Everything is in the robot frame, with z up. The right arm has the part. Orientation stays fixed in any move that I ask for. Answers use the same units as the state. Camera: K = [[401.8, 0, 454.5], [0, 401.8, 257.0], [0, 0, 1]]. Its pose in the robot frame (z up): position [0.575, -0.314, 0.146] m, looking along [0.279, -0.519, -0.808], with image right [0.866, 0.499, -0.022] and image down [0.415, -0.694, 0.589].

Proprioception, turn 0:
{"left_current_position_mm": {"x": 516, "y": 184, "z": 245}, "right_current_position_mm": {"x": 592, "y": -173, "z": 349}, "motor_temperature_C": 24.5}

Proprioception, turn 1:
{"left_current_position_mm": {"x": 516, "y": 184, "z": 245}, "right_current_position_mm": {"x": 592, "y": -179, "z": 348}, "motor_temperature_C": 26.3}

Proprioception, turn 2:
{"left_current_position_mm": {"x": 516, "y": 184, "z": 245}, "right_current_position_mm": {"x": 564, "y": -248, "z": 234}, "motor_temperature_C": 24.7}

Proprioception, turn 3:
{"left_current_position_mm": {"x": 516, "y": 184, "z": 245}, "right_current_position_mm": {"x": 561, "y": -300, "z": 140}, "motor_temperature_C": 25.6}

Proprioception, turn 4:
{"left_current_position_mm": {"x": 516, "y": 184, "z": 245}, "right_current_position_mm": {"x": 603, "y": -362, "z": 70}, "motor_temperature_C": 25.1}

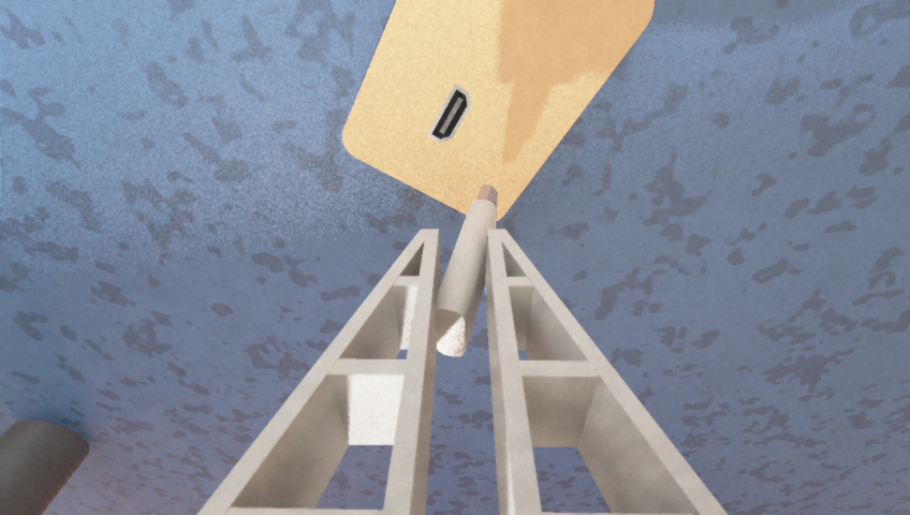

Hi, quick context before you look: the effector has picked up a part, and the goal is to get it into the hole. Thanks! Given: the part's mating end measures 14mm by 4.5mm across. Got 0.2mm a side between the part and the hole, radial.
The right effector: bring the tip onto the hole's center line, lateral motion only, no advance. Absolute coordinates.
{"x": 583, "y": -350, "z": 70}
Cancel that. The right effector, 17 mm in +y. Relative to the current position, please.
{"x": 0, "y": 17, "z": 0}
